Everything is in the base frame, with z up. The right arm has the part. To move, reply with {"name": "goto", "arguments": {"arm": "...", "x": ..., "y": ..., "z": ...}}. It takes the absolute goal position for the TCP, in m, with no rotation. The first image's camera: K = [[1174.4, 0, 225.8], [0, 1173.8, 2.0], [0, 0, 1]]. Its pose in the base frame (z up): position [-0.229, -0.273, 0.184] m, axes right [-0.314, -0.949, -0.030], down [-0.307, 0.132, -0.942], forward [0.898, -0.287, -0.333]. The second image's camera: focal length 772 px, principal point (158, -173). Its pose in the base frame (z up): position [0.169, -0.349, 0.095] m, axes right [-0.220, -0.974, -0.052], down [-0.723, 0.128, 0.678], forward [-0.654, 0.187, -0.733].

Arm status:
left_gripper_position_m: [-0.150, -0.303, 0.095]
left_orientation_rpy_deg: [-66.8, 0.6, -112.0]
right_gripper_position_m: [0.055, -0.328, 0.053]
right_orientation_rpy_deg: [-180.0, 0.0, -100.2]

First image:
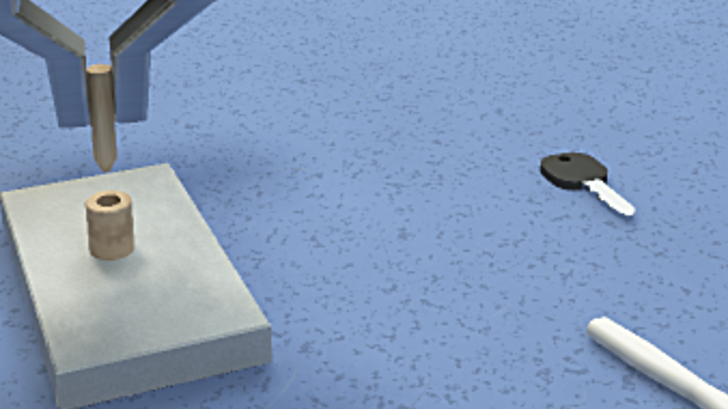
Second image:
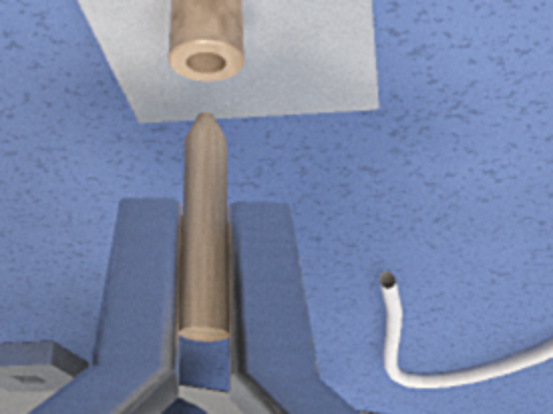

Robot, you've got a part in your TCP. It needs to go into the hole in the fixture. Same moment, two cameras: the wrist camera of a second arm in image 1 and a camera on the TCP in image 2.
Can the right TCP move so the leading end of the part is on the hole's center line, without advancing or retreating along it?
{"name": "goto", "arguments": {"arm": "right", "x": 0.055, "y": -0.328, "z": 0.053}}
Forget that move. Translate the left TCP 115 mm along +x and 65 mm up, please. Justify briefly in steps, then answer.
Now at [-0.150, -0.303, 0.095]
Move by [0.115, 0.000, 0.065]
x: -0.150 + 0.115 = -0.035
y: -0.303 + 0.000 = -0.303
z: 0.095 + 0.065 = 0.160
=> {"name": "goto", "arguments": {"arm": "left", "x": -0.035, "y": -0.303, "z": 0.160}}
